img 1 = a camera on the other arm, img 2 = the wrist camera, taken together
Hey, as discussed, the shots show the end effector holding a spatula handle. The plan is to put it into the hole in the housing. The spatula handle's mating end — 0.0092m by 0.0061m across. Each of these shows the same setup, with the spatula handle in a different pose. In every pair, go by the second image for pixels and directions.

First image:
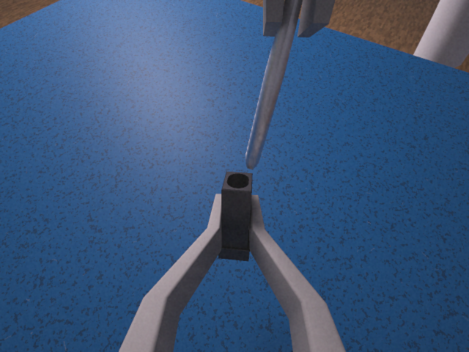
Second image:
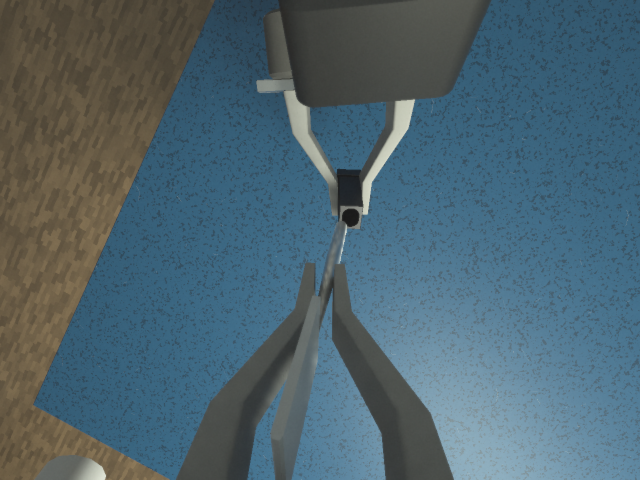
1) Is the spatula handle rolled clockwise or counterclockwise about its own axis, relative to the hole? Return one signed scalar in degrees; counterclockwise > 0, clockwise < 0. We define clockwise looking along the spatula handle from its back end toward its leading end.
0
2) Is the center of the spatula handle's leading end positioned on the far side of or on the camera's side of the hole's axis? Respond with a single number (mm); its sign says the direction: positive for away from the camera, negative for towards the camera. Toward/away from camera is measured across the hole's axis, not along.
-1.3
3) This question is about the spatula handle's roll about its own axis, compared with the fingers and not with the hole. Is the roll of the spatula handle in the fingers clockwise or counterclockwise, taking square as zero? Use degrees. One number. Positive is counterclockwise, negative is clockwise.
-1
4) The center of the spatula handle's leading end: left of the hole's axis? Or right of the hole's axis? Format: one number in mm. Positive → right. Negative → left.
-5.1

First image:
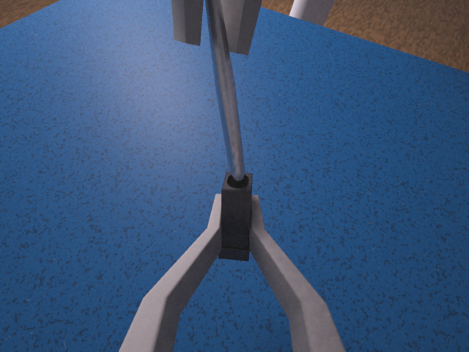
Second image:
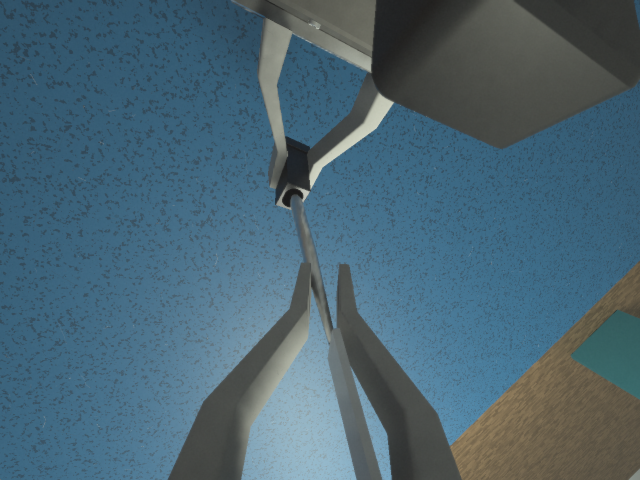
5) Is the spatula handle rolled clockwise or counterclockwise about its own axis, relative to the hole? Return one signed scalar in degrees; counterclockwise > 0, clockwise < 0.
28
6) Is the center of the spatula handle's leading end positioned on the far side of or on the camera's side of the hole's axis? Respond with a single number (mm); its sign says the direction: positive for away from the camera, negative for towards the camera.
-2.7
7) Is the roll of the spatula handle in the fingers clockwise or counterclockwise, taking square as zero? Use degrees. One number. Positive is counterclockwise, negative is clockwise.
-1
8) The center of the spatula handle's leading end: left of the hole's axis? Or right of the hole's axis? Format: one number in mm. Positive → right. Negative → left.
1.2

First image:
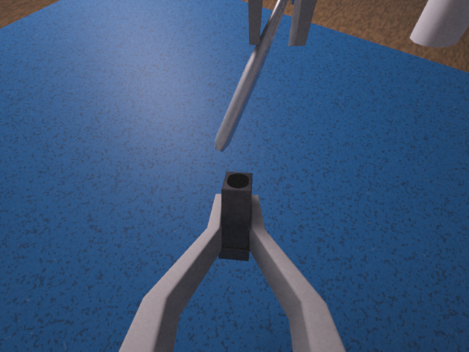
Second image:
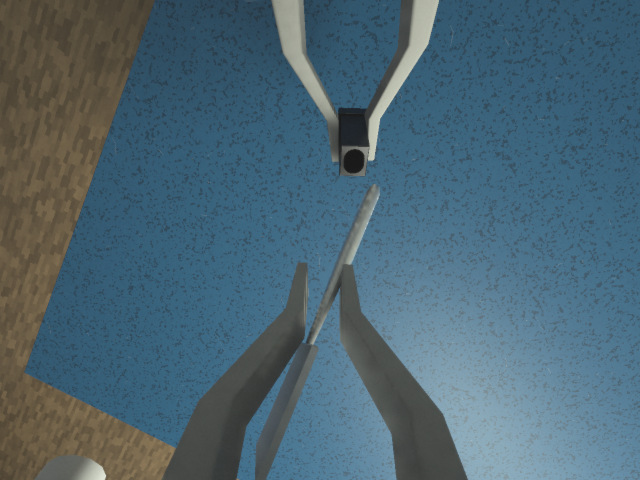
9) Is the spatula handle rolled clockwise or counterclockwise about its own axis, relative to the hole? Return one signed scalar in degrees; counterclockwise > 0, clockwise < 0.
-17
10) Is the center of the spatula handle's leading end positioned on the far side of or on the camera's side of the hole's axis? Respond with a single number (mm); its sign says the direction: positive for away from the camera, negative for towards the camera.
8.8
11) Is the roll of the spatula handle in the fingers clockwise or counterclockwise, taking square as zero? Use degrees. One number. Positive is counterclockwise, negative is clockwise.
-13
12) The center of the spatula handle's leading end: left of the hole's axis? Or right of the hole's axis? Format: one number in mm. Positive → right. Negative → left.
8.4

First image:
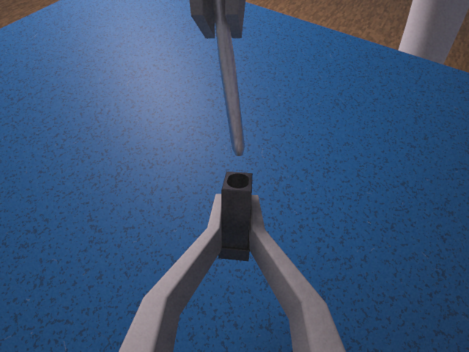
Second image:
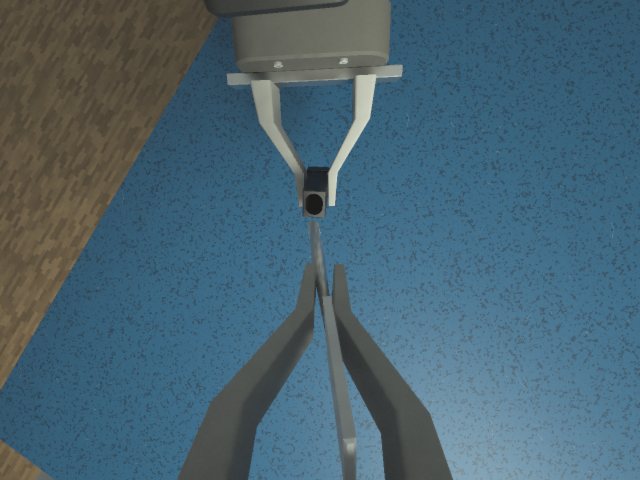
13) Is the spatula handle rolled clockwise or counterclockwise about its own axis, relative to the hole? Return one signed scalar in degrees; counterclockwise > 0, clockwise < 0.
5
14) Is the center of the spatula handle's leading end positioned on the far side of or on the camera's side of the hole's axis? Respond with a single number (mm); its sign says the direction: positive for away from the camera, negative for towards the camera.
7.9
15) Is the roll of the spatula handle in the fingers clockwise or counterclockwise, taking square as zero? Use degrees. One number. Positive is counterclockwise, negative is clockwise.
5
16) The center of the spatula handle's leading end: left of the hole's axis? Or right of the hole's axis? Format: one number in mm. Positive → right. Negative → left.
1.9

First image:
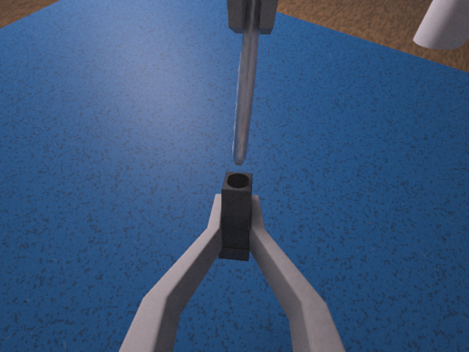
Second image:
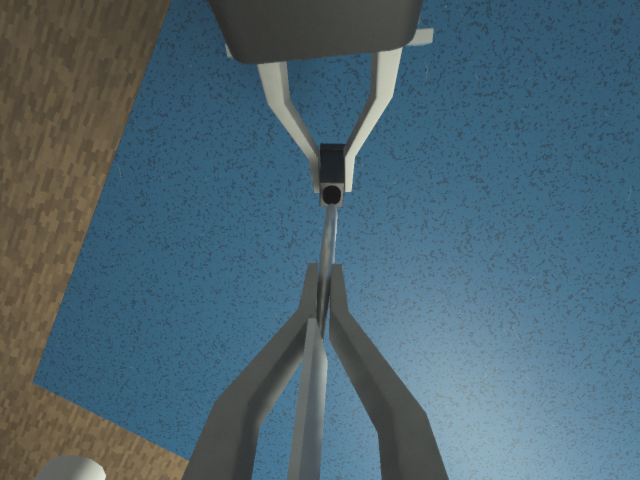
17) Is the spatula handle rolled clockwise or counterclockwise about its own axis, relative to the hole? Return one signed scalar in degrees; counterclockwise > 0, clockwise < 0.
8
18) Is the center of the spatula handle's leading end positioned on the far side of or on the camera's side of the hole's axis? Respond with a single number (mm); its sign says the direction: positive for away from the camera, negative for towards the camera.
2.3
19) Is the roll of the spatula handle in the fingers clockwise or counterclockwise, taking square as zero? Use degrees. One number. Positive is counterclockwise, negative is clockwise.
9
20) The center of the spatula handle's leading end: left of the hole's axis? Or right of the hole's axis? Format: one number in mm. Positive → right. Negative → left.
0.3

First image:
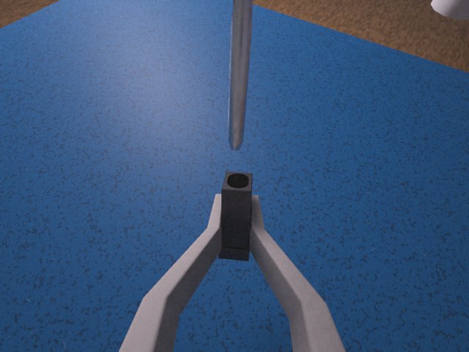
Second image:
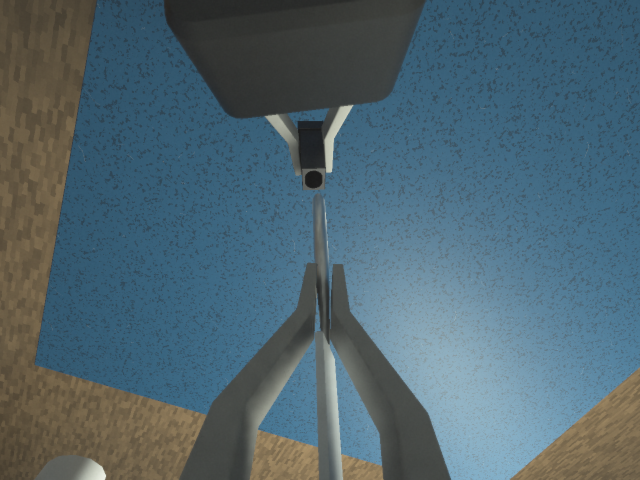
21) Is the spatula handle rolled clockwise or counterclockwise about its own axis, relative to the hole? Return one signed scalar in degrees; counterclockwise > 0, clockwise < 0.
10
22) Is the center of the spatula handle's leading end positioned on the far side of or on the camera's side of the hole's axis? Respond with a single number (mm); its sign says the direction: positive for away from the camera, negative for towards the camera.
-3.9
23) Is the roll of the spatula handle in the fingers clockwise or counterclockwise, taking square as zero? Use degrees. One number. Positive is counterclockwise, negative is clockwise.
10
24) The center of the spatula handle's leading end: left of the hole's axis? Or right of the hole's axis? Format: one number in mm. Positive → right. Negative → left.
1.9
